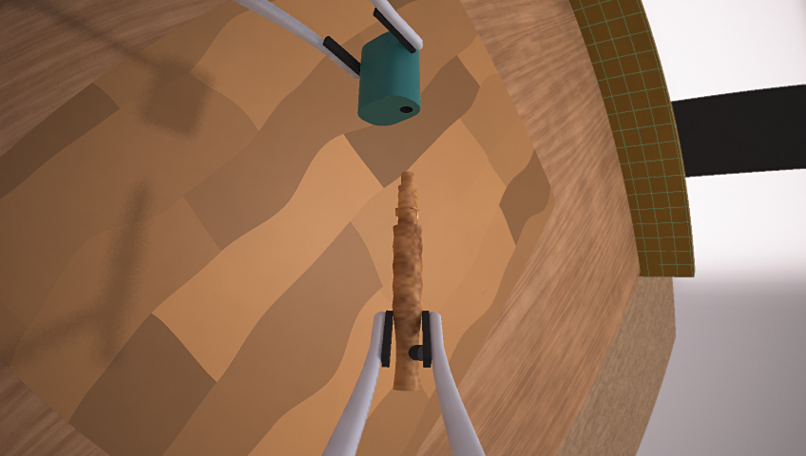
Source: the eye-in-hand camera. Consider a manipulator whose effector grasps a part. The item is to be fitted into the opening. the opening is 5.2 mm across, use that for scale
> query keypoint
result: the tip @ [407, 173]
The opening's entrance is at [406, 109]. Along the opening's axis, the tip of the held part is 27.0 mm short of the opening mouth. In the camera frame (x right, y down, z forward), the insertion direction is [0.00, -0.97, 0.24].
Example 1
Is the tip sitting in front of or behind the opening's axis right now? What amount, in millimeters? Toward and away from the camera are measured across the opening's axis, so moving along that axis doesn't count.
in front, 0.3 mm

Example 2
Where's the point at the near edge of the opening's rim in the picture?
[406, 106]

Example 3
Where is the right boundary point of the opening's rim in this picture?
[412, 109]

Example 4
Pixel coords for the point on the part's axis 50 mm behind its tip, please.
[407, 313]

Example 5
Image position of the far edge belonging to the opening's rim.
[406, 113]

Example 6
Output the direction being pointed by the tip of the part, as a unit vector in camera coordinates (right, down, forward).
[0.00, -0.97, 0.24]

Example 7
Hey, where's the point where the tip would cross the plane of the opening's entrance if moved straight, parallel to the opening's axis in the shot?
[407, 109]
